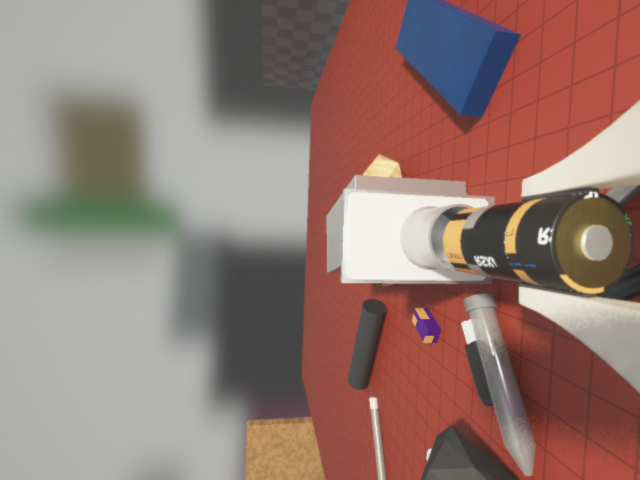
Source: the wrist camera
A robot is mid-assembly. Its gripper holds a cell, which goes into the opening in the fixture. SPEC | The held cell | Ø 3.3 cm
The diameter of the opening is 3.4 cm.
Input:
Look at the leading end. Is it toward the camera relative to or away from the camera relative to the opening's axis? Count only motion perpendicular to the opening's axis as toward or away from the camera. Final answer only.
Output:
toward
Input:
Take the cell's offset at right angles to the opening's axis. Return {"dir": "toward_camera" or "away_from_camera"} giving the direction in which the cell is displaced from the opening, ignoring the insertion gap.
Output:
{"dir": "toward_camera"}
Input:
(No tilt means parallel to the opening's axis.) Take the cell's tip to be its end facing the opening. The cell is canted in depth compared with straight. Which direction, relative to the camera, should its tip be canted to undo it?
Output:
Away from the camera
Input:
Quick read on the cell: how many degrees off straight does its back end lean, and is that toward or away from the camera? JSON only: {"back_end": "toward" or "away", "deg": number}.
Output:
{"back_end": "away", "deg": 2}
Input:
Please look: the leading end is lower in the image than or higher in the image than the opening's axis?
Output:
lower
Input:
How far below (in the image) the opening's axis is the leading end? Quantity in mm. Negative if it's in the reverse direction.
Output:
1.9
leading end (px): [472, 241]
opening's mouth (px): [460, 237]
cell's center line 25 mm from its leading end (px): [510, 241]
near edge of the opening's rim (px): [430, 237]
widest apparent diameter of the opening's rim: 62 px
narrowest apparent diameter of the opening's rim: 57 px
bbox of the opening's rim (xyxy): [431, 206, 488, 268]
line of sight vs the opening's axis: 32°
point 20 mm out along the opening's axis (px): [483, 237]
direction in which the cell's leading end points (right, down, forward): [-0.20, 0.00, 0.98]
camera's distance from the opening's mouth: 19.5 cm
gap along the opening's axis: 13.1 mm
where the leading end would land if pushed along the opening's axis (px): [457, 241]
